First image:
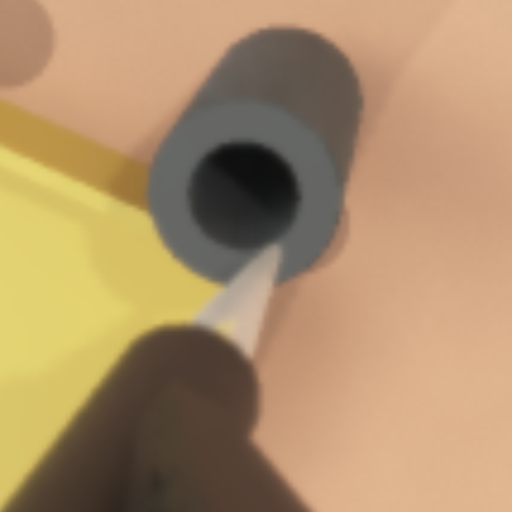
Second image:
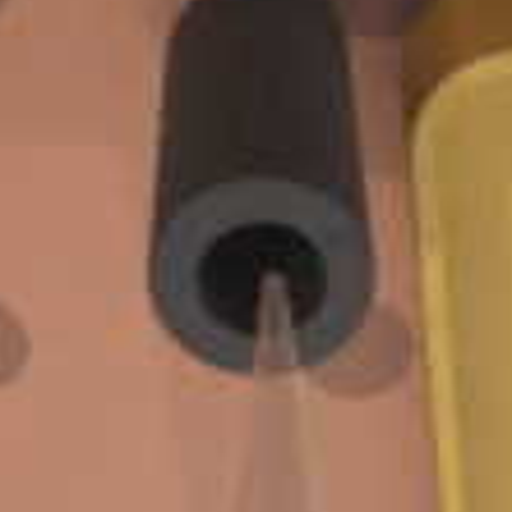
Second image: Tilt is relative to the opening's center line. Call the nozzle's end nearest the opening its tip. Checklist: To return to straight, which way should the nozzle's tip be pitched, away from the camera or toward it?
The tip should be pitched 4° away from the camera.
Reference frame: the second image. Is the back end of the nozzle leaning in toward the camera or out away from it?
away
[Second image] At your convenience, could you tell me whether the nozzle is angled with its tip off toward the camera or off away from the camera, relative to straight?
Toward
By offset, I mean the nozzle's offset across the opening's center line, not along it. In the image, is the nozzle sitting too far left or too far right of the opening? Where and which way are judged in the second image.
Right
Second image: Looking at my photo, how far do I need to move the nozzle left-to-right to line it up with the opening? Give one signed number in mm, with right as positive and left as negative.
-1 mm
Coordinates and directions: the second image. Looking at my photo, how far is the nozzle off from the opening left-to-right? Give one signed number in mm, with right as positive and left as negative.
+1 mm
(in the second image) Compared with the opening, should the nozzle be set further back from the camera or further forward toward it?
Further back
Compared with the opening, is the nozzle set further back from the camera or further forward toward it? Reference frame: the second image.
Further forward
